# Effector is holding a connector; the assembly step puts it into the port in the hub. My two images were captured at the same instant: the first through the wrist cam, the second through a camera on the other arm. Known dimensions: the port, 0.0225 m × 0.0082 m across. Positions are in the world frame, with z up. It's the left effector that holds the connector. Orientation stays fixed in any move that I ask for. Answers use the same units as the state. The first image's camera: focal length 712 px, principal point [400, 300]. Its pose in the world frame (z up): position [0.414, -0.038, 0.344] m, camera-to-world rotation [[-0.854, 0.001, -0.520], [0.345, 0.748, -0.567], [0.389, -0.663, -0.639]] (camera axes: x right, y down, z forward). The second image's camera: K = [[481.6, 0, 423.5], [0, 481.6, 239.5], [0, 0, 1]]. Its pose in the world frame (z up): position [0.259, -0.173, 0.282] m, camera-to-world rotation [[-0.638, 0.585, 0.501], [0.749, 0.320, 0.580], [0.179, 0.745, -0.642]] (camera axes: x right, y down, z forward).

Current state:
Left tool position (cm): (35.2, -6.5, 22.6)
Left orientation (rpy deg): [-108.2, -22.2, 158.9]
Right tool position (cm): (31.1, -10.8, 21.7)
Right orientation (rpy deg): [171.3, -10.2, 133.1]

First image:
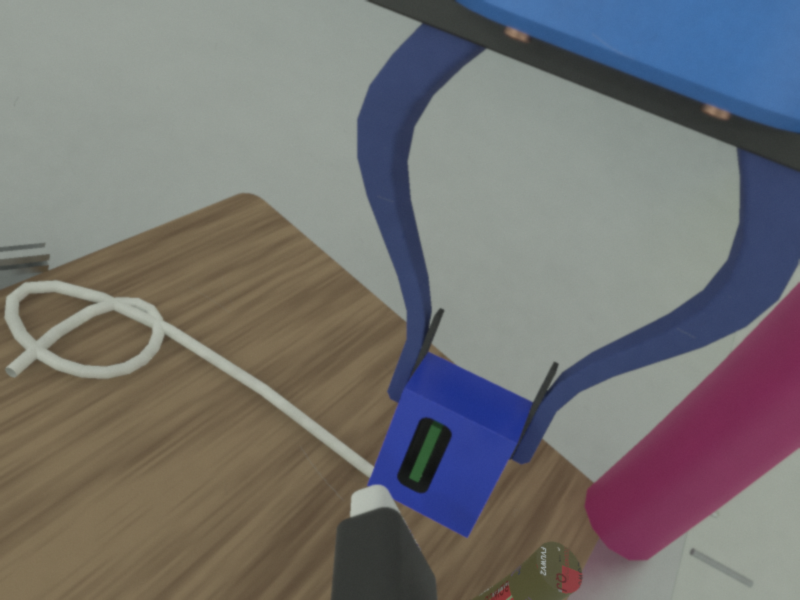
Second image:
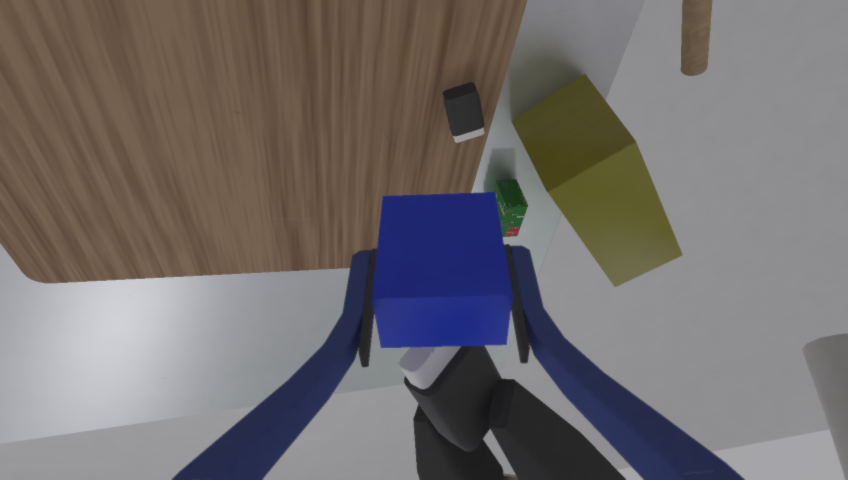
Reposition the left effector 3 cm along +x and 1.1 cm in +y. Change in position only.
(3.0, 1.1, 0.0)
